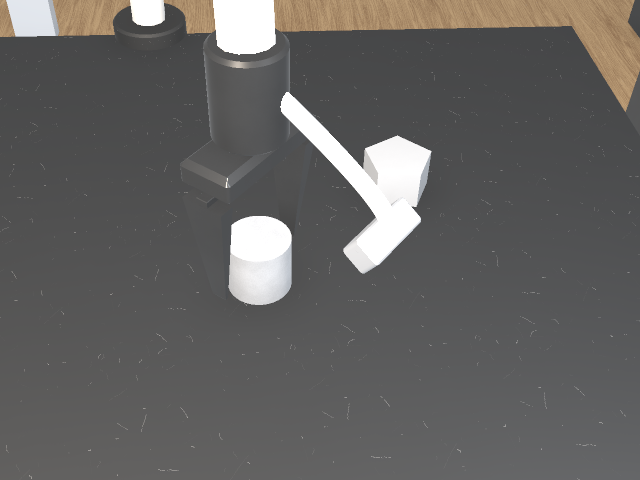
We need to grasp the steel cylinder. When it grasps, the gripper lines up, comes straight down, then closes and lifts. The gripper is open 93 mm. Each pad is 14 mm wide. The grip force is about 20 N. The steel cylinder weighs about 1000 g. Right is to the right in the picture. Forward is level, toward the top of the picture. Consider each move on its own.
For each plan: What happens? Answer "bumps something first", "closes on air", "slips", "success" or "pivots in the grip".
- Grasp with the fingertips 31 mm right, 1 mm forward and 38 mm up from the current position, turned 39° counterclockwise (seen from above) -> closes on air
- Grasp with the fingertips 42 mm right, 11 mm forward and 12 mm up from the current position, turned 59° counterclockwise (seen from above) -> closes on air
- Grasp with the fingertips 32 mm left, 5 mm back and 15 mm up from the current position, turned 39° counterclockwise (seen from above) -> slips
